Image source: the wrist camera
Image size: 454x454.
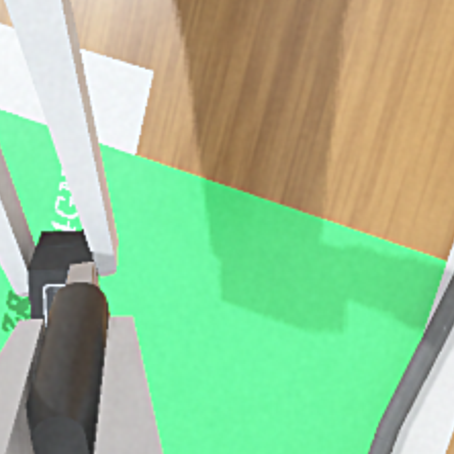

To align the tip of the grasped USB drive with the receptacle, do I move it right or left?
left
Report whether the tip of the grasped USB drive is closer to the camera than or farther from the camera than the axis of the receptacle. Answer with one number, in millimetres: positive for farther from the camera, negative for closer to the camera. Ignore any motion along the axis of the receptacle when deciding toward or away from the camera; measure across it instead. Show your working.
Leading end at (88, 293), receptacle at (61, 319)
Gap along the axis ≈ 0.3 mm
Pushed straight in, it lands at (88, 293)
Its miss has a component of 30.1 px closer to the camera
Scale that way ≈ 5.25 px/mm
Offset = 30.1 / 5.25 = 5.7 mm
So: -5.7
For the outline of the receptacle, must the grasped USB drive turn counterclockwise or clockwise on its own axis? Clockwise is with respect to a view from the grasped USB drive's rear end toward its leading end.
clockwise
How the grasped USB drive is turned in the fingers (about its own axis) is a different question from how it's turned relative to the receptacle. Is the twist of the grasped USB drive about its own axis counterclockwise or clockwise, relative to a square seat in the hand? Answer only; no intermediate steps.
counterclockwise
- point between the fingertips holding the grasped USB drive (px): (79, 349)
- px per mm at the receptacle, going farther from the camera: 5.2
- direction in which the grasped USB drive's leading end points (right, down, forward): [-0.05, -0.25, 0.97]
